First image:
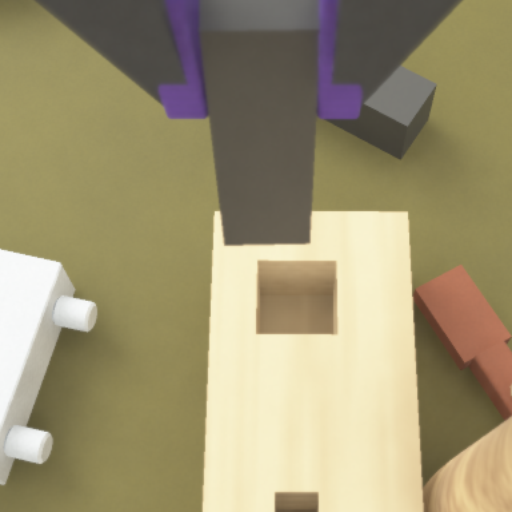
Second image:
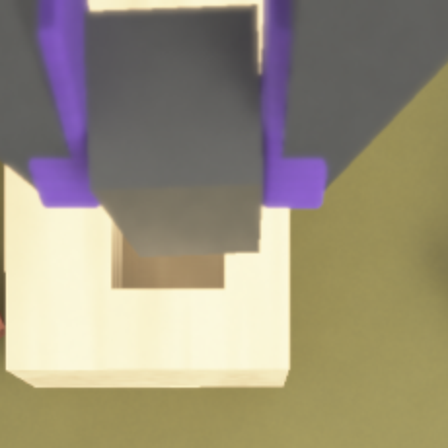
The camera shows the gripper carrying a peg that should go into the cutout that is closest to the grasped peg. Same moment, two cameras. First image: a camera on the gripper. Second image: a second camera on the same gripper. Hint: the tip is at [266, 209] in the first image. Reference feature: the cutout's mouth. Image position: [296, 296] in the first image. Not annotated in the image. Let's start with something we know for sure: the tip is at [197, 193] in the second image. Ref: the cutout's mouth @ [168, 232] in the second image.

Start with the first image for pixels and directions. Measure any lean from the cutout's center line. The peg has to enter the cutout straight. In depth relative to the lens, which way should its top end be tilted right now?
Toward the lens

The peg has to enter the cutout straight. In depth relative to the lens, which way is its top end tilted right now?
Away from the lens
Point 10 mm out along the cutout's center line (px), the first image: [297, 275]
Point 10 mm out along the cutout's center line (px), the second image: [163, 216]
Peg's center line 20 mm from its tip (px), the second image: [189, 161]
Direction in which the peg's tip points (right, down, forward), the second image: [0.01, -0.09, 1.00]
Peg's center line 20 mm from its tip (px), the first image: [263, 131]
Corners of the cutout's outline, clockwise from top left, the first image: [257, 260], [336, 260], [337, 334], [255, 334]
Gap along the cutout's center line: 31.1 mm
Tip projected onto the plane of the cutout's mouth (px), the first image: [270, 286]
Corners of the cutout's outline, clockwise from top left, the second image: [111, 175], [225, 175], [225, 289], [111, 289]

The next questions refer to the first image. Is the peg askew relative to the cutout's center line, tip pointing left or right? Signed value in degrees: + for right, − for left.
-0.6
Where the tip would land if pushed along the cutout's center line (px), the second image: [205, 247]

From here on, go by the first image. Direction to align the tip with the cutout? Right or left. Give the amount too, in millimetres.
5.2 mm right

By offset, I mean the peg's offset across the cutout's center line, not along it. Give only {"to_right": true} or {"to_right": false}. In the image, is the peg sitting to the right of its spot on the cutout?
{"to_right": false}

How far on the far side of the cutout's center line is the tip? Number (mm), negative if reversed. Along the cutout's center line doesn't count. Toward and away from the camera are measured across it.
2.3
